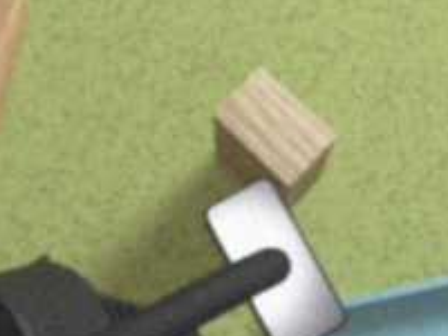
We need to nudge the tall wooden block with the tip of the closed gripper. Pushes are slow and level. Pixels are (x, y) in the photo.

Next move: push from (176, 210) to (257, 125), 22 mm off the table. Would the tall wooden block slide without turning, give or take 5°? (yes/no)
no
